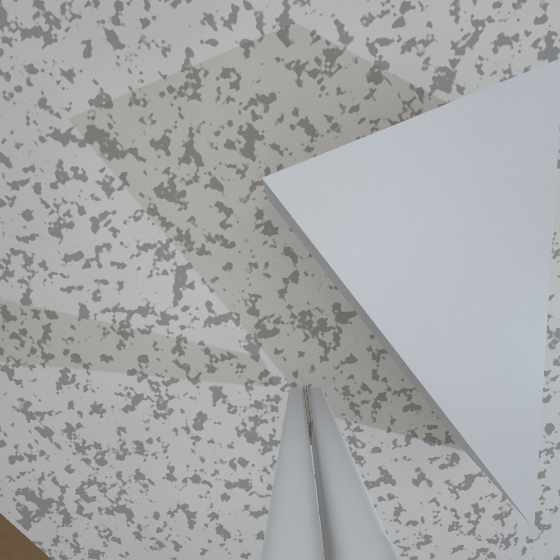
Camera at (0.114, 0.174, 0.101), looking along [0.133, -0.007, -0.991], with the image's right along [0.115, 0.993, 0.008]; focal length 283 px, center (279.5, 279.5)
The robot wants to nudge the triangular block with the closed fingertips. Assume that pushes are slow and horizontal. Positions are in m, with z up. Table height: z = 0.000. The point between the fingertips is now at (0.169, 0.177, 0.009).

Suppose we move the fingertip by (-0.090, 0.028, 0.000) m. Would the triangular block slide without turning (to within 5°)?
No.
